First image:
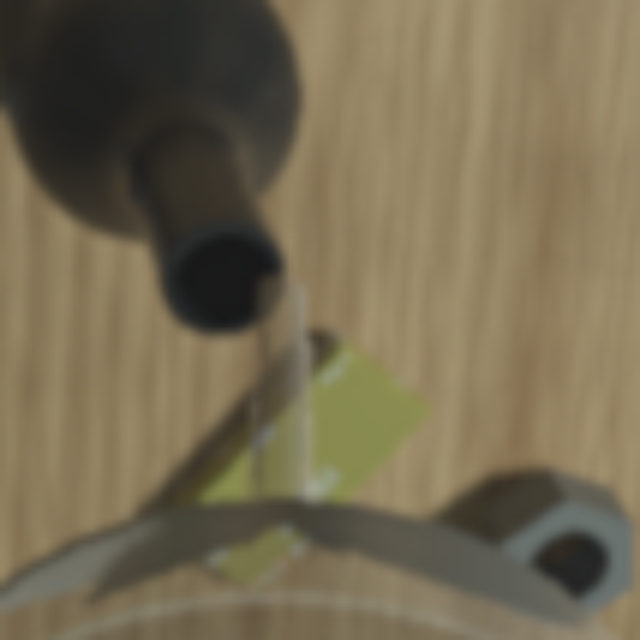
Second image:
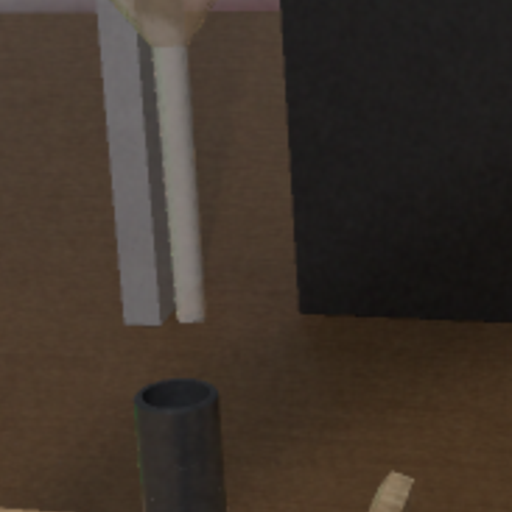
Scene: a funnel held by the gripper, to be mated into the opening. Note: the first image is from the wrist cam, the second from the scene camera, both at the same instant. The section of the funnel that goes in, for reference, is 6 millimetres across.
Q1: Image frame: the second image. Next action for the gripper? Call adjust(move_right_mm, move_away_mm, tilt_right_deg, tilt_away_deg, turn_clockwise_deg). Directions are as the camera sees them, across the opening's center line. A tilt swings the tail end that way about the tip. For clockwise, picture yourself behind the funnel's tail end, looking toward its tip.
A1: adjust(-3.7, 5.0, 0, -11, 0)
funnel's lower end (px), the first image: x=281, y=294
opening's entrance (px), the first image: x=224, y=281
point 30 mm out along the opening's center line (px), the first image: x=270, y=404
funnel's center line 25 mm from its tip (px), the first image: x=280, y=420
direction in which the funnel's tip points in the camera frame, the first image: [0.00, -0.49, 0.87]
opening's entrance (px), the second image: x=175, y=394
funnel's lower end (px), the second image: x=191, y=319
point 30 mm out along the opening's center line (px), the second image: x=162, y=229
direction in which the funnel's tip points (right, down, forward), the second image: [0.08, 0.99, 0.08]
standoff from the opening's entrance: 15 mm
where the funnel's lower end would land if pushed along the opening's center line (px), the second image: x=198, y=404
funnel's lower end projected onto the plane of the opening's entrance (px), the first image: x=257, y=238
